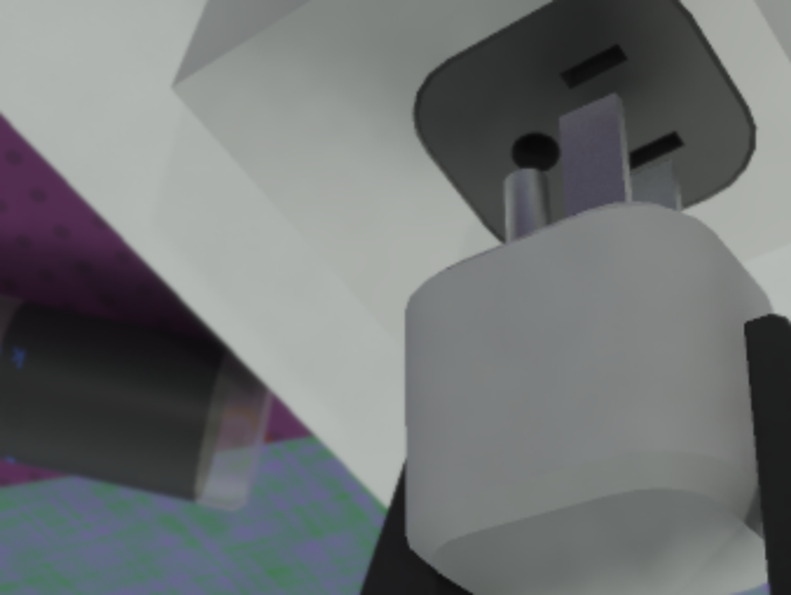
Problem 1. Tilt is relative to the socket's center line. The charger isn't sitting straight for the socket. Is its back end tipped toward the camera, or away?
Away
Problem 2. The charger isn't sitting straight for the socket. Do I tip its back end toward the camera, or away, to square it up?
Toward
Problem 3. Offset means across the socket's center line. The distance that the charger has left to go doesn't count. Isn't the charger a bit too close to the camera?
Yes
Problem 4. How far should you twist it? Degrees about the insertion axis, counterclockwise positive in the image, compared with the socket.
+2.0
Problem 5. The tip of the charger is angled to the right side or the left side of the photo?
It is angled to the left side.
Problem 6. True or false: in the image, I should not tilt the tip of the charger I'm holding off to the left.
True
